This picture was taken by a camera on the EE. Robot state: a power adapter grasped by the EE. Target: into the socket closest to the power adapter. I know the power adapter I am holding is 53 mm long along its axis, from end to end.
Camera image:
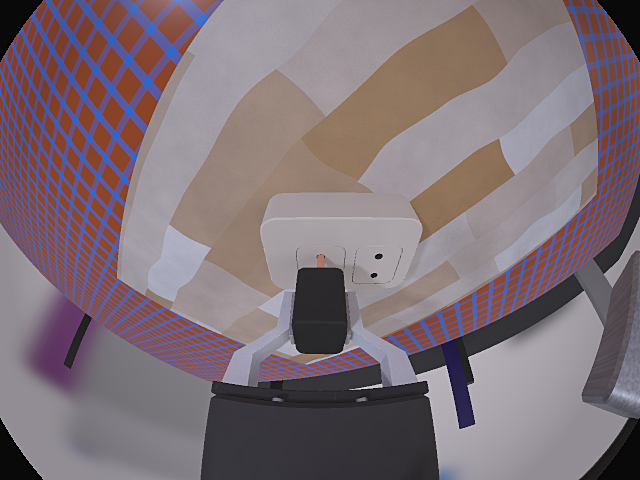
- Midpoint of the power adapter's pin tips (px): (320, 267)
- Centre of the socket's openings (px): (320, 267)
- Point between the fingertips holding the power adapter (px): (319, 297)
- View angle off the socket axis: 48°
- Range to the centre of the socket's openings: 15.1 cm
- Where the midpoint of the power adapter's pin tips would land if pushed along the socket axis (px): (320, 266)
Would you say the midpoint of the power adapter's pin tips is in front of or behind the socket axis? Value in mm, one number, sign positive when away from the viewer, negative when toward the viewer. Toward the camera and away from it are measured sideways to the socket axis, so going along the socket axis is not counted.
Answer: -0.9
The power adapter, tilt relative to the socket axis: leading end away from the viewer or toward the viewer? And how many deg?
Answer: 4° away
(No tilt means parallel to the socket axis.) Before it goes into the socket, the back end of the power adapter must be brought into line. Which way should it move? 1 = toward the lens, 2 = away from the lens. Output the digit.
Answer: 2
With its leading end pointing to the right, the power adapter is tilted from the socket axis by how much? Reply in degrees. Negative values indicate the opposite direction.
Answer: 1
